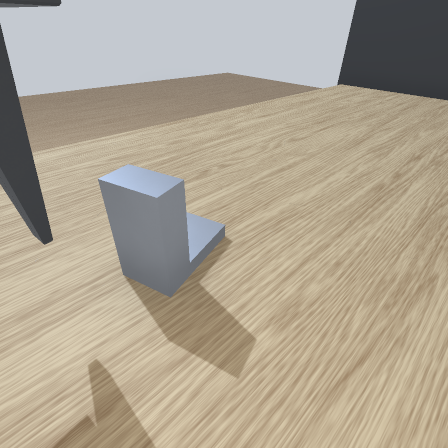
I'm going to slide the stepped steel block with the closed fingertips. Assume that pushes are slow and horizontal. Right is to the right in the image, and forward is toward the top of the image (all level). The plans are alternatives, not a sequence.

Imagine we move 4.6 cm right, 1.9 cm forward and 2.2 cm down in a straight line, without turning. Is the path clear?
No

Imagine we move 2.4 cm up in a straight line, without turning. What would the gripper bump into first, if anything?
Nothing

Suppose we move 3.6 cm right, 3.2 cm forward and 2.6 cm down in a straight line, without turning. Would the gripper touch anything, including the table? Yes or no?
Yes

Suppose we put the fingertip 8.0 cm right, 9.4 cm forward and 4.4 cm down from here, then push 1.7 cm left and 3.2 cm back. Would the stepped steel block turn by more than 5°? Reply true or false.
false
